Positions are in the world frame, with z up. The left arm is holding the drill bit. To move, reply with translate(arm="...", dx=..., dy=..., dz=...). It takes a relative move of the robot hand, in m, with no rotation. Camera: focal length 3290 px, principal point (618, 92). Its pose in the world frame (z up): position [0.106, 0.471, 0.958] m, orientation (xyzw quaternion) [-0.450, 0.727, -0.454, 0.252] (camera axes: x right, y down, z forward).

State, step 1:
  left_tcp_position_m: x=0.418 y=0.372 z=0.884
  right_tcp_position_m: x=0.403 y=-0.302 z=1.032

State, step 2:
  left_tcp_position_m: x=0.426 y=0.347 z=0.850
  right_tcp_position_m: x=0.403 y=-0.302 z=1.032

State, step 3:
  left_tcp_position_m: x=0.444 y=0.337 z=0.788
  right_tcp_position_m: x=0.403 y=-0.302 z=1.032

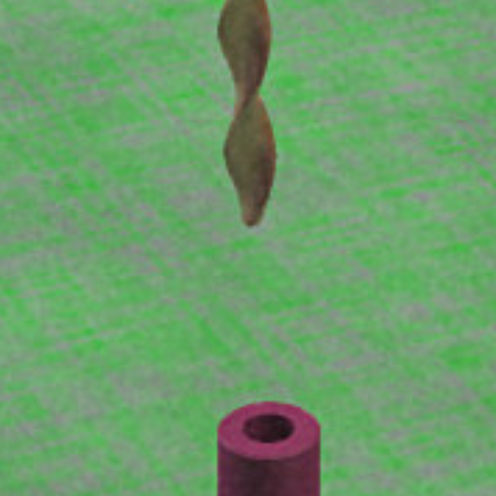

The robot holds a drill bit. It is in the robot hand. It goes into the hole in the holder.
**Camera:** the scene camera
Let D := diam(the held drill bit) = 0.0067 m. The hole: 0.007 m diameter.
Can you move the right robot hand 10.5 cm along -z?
translate(arm="right", dx=0.000, dy=0.000, dz=-0.105)
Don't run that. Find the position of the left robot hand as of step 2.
x=0.426 y=0.347 z=0.850
